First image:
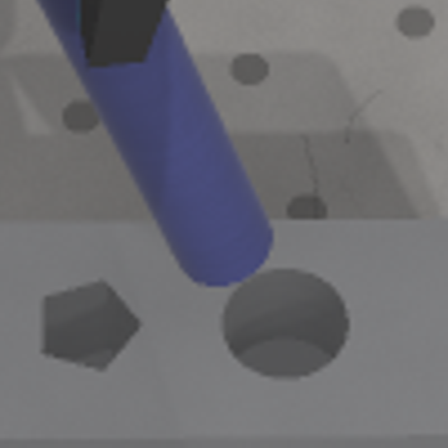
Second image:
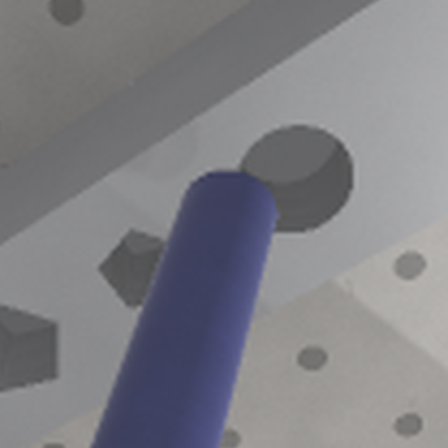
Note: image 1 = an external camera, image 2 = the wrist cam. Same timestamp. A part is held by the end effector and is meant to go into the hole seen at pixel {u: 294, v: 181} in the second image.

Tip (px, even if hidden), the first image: (225, 246)
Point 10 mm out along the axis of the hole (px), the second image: (299, 205)
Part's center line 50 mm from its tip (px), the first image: (135, 68)
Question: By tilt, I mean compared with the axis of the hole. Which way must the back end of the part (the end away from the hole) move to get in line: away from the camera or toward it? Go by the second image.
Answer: Toward it
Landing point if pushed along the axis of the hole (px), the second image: (227, 178)
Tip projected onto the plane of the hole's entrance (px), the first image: (226, 286)
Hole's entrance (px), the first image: (285, 323)
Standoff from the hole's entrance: 11.9 mm
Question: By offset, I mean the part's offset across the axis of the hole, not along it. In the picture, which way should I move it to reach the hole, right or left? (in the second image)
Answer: right
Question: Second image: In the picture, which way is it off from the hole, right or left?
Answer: left
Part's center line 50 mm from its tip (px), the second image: (164, 418)
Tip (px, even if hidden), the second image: (229, 208)
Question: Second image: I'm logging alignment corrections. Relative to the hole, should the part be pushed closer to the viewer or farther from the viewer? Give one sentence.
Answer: It should be pushed farther from the viewer.
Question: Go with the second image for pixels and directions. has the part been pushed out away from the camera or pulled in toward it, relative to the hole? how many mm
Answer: pulled in toward the camera, 2.6 mm
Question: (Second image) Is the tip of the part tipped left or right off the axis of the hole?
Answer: Right
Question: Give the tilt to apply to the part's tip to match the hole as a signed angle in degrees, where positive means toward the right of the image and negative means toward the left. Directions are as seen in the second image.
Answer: -13°
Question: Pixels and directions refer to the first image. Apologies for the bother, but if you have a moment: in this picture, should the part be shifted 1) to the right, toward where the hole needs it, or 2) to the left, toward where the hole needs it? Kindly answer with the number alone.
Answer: 1
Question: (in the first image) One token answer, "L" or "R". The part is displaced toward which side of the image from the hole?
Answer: L
